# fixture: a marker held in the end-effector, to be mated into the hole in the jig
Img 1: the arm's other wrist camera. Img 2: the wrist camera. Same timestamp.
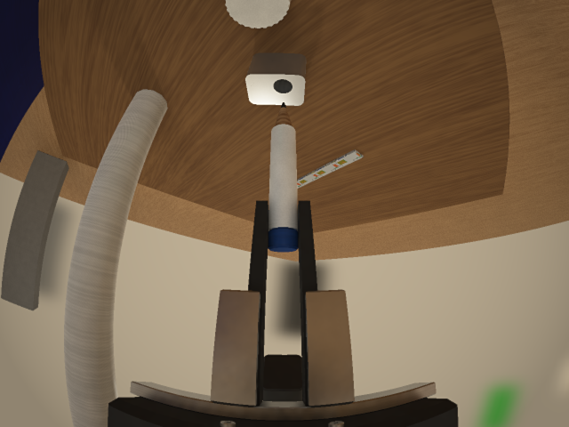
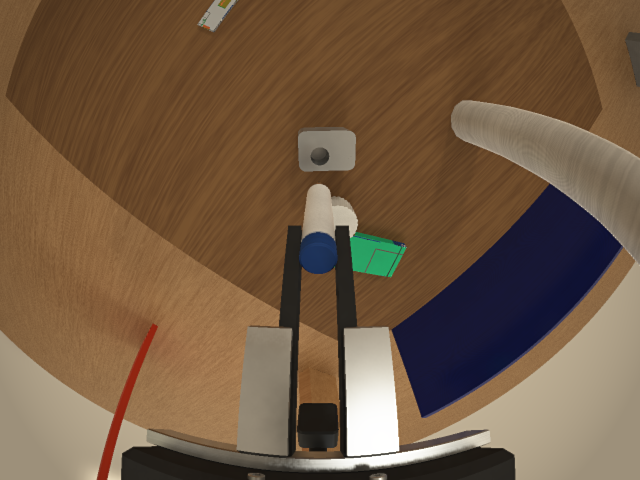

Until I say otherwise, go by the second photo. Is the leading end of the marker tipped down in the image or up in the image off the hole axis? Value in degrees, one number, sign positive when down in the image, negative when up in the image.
0
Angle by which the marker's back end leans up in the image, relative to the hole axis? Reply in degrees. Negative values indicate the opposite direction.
0
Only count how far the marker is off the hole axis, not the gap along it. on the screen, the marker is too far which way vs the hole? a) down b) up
a
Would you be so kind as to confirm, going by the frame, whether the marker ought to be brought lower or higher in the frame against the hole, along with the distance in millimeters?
Higher, 14 mm
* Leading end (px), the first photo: (283, 102)
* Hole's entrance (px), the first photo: (282, 86)
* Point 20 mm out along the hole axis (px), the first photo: (280, 100)
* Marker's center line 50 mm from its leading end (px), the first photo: (283, 155)
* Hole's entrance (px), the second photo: (319, 156)
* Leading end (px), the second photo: (319, 182)
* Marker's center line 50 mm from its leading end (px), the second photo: (318, 205)
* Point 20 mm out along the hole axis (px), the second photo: (321, 161)
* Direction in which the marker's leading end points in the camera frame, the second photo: [0.00, -0.50, 0.86]
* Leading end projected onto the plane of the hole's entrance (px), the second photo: (315, 170)
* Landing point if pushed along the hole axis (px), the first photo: (287, 74)
